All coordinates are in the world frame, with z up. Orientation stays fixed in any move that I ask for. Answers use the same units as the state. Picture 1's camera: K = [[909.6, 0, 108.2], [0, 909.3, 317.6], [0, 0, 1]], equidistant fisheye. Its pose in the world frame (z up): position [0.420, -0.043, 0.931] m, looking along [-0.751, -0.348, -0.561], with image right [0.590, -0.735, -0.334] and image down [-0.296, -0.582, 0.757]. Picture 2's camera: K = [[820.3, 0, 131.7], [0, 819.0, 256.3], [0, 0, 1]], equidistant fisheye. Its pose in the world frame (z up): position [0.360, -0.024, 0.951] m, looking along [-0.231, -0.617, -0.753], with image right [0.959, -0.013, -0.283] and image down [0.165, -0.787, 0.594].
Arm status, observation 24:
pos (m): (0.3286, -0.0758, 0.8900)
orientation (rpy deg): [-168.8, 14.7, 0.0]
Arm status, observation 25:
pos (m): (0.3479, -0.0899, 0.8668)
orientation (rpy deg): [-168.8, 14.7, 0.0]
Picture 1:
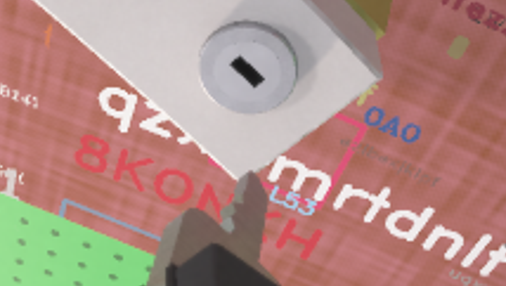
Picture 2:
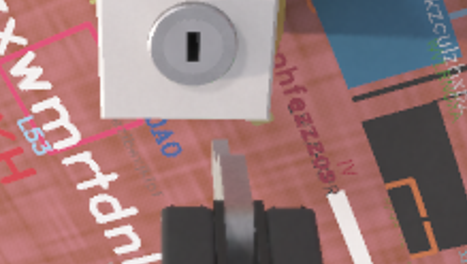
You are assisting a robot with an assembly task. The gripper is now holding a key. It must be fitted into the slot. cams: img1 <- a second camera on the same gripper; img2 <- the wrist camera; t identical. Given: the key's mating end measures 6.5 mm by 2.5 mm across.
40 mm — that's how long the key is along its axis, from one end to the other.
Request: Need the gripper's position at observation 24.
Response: (0.3286, -0.0758, 0.8900)
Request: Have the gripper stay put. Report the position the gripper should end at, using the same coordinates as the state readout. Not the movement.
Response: (0.3479, -0.0899, 0.8668)
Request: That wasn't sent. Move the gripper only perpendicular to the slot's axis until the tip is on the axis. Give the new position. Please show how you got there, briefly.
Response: Now at (0.3479, -0.0899, 0.8668)
Move by (-0.0029, 0.0000, 0.0008)
x: 0.3479 - 0.0029 = 0.3450
y: -0.0899 + 0.0000 = -0.0899
z: 0.8668 + 0.0008 = 0.8676
=> (0.3450, -0.0899, 0.8676)
